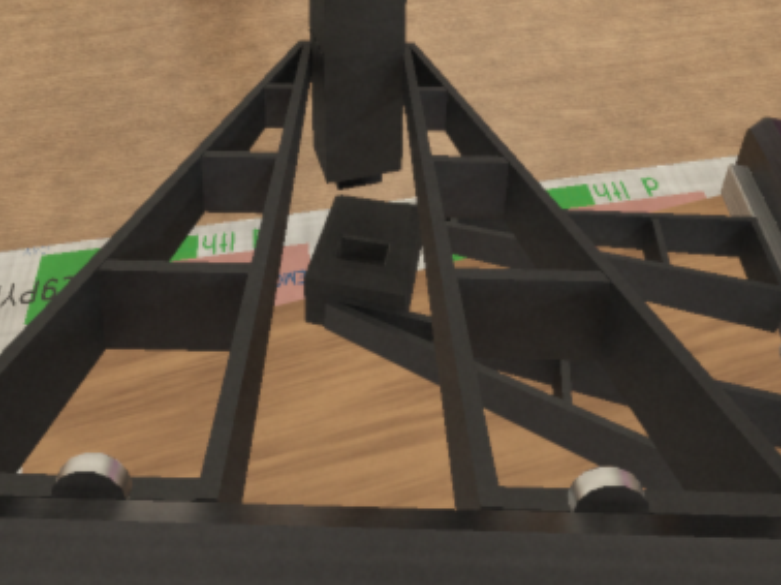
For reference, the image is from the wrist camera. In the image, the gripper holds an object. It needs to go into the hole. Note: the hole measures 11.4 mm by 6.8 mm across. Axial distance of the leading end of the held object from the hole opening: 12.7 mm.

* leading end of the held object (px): (356, 178)
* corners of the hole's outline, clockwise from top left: (341, 235), (388, 243), (383, 264), (334, 255)
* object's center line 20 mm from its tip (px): (356, 106)
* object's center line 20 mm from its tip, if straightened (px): (356, 106)
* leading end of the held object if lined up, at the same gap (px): (362, 204)
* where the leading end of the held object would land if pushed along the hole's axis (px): (356, 221)

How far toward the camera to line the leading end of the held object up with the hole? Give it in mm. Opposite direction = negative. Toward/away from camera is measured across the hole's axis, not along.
9.4

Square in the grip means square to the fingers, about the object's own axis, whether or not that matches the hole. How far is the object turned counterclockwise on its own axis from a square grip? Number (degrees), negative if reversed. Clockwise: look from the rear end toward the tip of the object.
16

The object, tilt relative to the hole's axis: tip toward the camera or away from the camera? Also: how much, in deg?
0°

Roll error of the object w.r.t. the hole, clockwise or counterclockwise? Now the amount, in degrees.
counterclockwise, 28°

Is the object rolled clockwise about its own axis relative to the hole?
no
